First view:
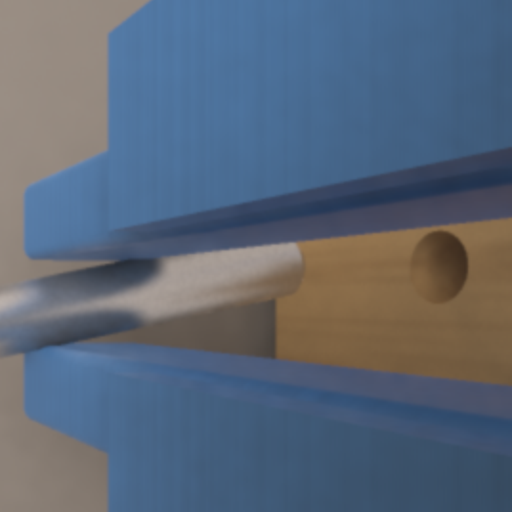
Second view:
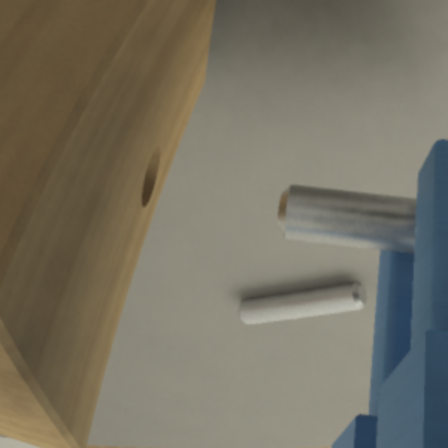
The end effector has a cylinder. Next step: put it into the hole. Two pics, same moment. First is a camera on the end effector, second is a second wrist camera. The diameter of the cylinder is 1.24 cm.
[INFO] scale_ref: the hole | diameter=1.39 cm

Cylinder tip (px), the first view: (290, 260)
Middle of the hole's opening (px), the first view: (437, 267)
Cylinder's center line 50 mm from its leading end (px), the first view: (34, 314)
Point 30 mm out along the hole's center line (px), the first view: (293, 266)
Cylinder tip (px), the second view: (280, 210)
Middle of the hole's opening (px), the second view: (151, 176)
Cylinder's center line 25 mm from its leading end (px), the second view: (391, 223)
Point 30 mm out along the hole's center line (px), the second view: (279, 209)
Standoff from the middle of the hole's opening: 30 mm
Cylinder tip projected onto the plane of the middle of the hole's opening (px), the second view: (151, 178)
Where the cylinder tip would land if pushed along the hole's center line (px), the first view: (436, 262)

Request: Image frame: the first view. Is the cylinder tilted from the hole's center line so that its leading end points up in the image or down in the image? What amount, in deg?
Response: Up, 11 deg

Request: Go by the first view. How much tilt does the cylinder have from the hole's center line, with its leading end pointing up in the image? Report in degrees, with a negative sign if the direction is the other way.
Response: +11

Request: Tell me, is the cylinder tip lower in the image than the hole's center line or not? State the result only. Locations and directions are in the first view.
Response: No

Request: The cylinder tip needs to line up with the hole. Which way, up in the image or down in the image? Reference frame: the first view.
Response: Down

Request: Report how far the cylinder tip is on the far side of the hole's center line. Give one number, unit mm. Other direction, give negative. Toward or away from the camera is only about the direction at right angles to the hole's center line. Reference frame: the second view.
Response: +1
